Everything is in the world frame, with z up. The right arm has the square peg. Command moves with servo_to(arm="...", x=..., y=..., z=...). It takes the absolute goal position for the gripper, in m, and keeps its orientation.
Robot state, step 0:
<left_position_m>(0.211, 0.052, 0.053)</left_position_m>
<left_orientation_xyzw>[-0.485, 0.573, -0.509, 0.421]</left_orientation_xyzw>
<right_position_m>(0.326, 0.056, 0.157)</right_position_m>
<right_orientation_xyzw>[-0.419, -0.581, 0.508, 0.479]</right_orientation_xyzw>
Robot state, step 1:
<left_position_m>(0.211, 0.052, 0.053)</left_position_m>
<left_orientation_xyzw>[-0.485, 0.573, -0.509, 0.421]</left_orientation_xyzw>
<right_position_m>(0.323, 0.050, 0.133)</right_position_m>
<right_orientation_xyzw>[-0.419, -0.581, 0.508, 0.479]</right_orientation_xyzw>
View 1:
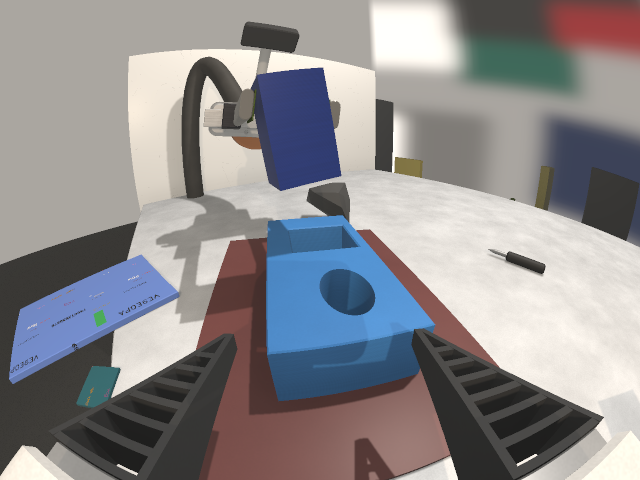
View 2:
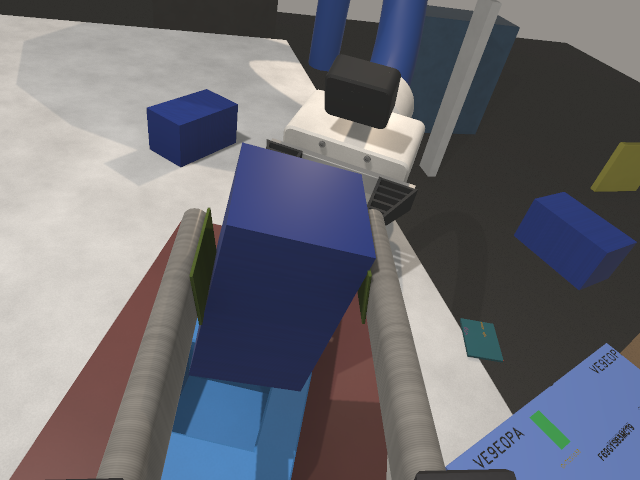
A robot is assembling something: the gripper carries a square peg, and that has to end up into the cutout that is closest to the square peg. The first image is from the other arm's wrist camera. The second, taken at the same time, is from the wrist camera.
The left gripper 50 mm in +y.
servo_to(arm="left", x=0.211, y=0.102, z=0.053)
